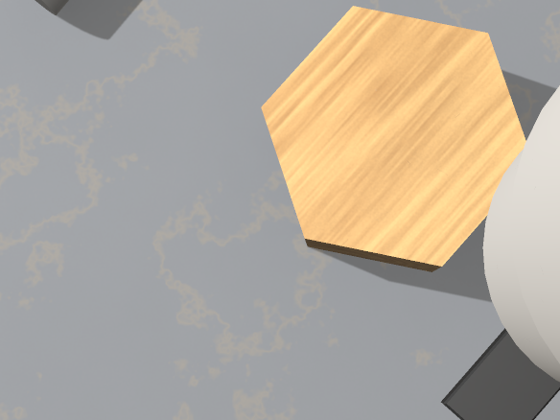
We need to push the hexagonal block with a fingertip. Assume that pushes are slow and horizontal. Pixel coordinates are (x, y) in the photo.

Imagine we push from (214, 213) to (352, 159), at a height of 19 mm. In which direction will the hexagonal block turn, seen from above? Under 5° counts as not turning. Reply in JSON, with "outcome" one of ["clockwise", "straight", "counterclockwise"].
{"outcome": "straight"}
